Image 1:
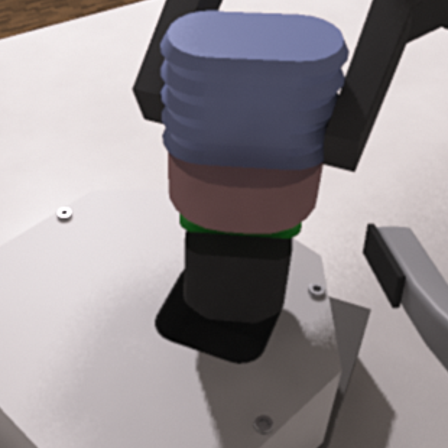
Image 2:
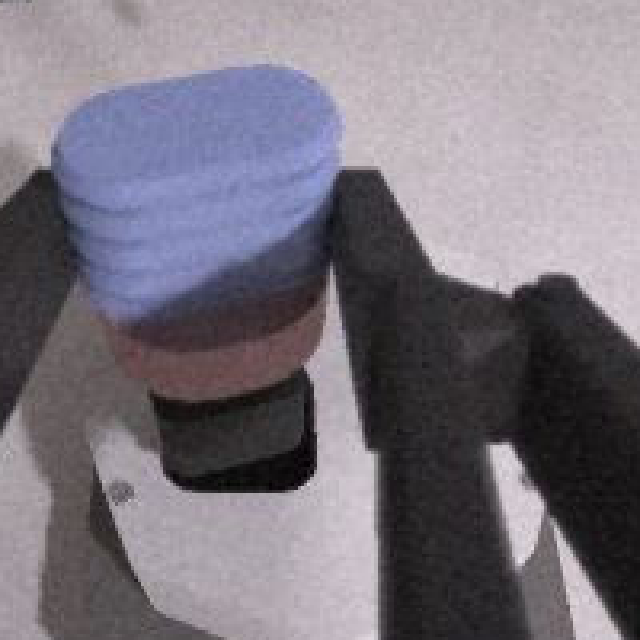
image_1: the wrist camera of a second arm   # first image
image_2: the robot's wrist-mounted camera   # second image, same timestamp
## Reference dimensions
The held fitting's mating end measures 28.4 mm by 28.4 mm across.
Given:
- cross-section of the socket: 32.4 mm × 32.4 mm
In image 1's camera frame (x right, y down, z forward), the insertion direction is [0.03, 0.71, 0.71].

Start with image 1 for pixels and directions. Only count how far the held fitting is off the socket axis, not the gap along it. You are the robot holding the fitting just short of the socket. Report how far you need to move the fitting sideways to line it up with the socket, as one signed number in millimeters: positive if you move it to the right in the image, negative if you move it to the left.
-3.6 mm

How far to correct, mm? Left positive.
3.6 mm

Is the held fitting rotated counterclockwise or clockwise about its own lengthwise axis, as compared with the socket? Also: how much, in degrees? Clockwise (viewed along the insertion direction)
17 deg counterclockwise

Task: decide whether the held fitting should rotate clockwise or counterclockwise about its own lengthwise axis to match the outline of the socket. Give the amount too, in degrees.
17 deg clockwise

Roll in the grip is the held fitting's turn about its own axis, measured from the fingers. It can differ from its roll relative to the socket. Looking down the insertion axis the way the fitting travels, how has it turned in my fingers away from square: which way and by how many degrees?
Counterclockwise, 17 degrees

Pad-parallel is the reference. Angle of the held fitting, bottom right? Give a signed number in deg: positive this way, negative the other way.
0

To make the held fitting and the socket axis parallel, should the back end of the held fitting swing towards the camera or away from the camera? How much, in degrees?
0 deg

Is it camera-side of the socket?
No.

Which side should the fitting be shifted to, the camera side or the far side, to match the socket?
The camera side, 2.0 mm.
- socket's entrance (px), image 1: (220, 310)
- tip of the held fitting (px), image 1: (233, 297)
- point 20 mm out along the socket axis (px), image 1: (223, 264)
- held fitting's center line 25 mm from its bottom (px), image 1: (238, 238)
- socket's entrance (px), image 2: (239, 423)
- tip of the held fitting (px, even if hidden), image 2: (224, 426)
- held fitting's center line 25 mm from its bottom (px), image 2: (218, 367)
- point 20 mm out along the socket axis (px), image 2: (235, 379)
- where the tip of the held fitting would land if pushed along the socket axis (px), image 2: (225, 435)
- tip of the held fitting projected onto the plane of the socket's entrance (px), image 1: (232, 306)
